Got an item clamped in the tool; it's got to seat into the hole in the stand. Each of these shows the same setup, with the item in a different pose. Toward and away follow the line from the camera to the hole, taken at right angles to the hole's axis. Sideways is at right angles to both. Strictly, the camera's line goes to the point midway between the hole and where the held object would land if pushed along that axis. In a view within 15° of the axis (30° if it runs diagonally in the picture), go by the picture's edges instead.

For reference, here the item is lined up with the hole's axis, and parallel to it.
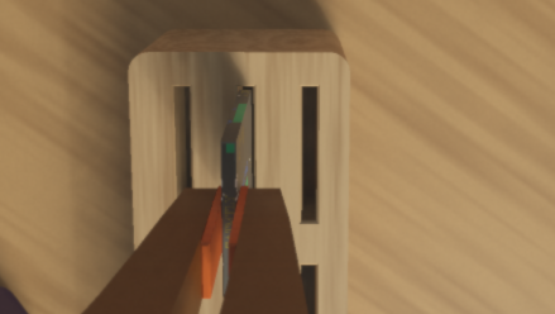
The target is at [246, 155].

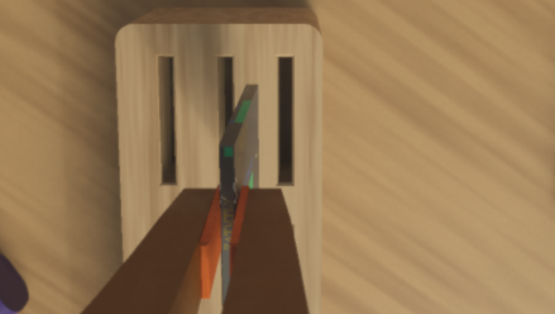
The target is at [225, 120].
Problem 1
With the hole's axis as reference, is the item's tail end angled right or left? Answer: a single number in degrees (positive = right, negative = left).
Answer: -1.8
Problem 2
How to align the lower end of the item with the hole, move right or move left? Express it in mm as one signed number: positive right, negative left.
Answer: -6
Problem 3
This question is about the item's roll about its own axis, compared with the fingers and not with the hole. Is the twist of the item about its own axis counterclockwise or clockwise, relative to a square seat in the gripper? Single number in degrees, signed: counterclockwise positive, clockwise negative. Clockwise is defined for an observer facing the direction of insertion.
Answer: 0.1
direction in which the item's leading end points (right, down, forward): [0.05, -0.20, 0.98]
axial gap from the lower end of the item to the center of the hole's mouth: 10 mm

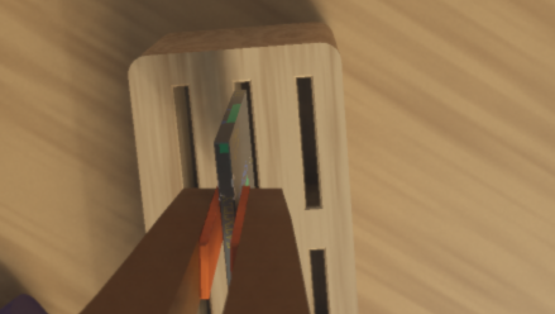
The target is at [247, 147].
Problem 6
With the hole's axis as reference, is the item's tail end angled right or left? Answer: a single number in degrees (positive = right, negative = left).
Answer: 0.0
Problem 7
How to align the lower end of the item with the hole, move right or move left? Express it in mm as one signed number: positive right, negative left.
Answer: 0
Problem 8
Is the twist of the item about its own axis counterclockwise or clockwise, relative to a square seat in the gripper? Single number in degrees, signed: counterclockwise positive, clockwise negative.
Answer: 4.4
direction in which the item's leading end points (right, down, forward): [0.01, -0.16, 0.99]
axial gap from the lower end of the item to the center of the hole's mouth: 6 mm

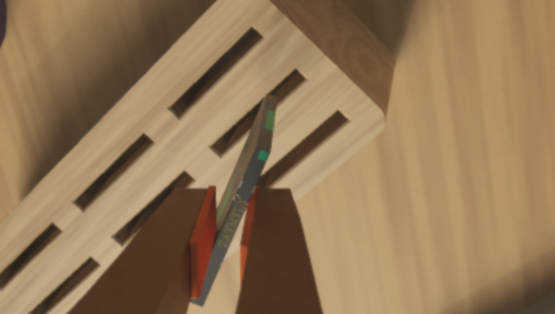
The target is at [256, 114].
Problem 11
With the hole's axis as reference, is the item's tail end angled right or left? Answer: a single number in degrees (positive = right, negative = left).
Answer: 4.2
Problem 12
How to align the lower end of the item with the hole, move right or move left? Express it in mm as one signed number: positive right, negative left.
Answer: -2
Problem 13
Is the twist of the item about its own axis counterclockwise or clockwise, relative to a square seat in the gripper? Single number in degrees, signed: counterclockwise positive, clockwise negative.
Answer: -23.2
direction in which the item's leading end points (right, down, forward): [0.01, -0.16, 0.99]
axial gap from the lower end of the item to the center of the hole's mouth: 13 mm

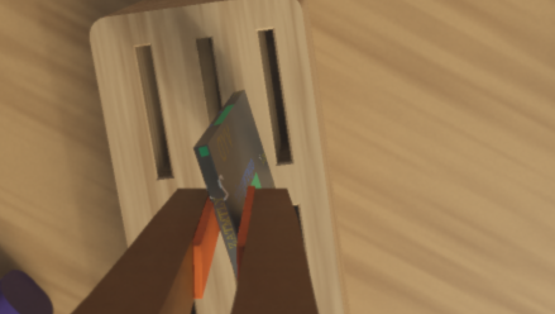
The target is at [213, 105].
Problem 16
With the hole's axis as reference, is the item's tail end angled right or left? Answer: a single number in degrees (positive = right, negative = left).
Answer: -2.2
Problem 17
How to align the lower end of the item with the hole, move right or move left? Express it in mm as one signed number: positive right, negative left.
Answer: -11
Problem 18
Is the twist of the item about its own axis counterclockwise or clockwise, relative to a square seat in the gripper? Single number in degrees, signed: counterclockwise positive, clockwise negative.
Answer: 16.8
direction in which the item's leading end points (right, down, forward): [0.09, -0.17, 0.98]
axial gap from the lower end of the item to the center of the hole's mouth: 5 mm

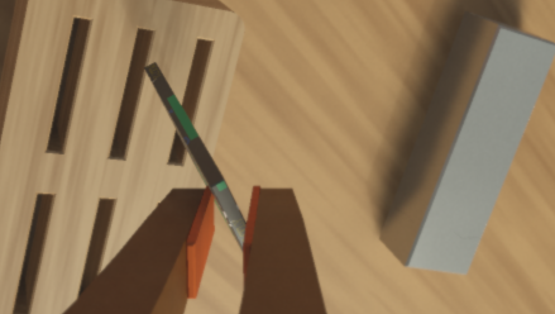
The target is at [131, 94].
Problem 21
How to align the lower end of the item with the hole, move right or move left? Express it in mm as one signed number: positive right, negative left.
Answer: -5
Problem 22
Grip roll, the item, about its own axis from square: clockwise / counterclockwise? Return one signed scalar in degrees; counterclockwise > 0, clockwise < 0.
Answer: 17.4
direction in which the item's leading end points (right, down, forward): [-0.42, -0.45, 0.79]
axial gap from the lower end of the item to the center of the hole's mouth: 12 mm

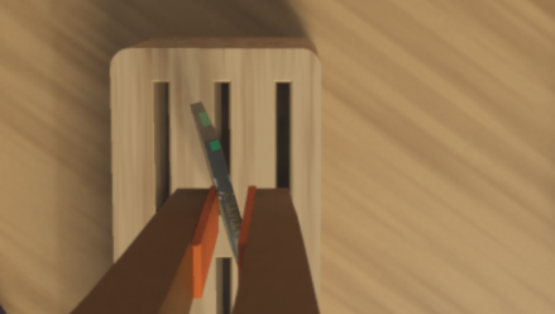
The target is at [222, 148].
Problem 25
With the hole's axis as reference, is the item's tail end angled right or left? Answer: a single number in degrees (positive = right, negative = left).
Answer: 11.5
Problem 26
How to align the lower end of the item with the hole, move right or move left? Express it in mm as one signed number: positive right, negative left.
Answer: 1
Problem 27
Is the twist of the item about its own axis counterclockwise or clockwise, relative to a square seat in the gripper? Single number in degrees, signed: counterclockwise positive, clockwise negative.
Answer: 14.9
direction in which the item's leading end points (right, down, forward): [-0.19, -0.08, 0.98]
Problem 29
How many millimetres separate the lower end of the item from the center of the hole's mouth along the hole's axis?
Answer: Can't tell exactly from nearly end-on: probably 0 to 12 mm. A look from the side would settle it.

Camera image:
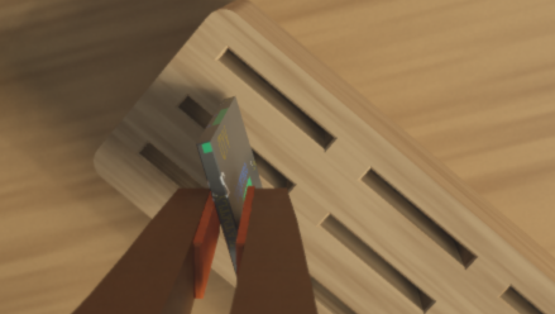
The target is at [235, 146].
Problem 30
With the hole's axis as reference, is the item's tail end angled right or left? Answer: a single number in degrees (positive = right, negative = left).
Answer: 1.0
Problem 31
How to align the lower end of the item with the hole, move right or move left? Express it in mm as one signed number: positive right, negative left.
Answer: -3
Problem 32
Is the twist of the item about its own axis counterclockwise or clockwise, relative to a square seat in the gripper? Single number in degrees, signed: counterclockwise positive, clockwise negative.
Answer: 15.8
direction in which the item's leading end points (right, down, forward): [0.03, -0.12, 0.99]
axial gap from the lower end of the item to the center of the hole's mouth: 1 mm
